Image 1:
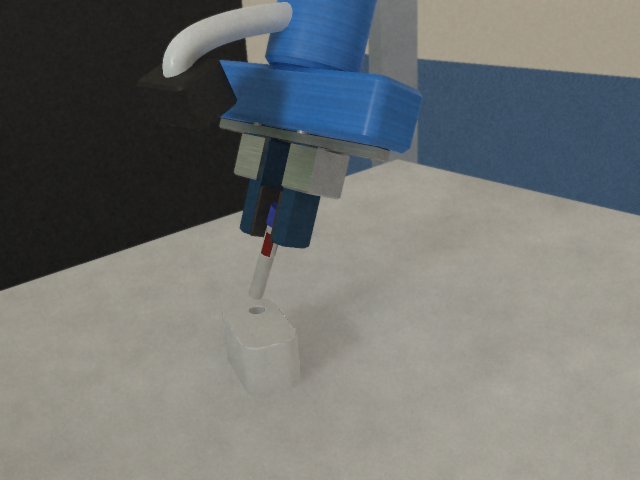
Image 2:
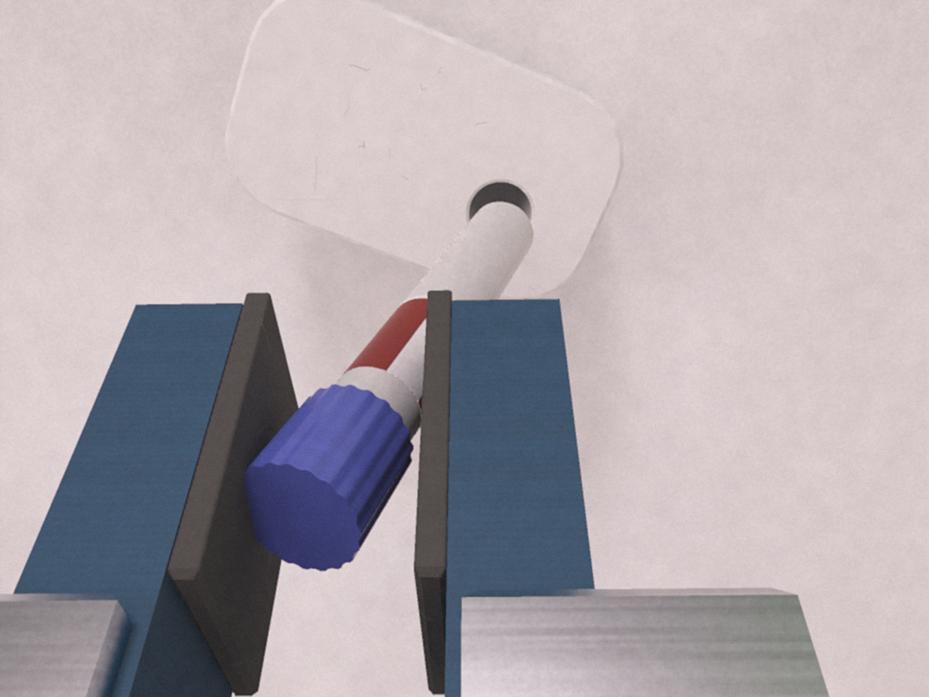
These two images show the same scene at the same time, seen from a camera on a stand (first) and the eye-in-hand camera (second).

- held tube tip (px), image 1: (255, 295)
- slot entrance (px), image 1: (257, 309)
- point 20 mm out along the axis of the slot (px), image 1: (253, 278)
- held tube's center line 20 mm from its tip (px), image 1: (263, 266)
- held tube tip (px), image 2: (504, 229)
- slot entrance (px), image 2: (500, 214)
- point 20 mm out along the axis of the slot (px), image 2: (505, 248)
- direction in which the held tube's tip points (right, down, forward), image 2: [0.31, -0.50, 0.81]
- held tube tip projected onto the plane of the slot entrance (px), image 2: (502, 215)
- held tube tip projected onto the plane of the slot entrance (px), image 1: (257, 309)
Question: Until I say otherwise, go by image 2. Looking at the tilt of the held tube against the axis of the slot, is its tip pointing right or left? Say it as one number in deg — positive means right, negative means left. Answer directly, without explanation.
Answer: 17
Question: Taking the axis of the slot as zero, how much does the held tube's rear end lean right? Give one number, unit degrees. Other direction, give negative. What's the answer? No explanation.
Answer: -17
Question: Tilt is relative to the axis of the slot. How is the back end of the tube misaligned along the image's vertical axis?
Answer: Tilted down
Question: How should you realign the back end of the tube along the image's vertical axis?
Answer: Tilt it up
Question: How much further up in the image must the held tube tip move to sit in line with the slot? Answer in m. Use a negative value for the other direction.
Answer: 0.0002
